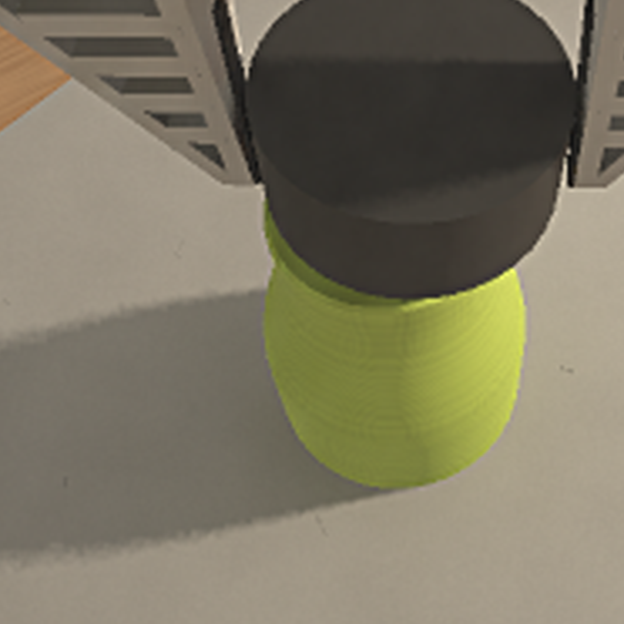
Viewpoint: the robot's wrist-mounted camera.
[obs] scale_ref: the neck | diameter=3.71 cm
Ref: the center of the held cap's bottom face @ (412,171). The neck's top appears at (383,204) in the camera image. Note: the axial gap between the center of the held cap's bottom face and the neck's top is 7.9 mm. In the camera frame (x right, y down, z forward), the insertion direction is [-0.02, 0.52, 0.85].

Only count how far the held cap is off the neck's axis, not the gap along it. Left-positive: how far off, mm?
-4.8 mm
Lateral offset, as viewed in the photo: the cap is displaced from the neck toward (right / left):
Right
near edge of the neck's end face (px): (390,307)
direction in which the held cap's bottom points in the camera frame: [-0.05, 0.54, 0.84]
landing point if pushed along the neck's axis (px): (414,200)
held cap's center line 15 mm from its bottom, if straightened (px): (409,108)
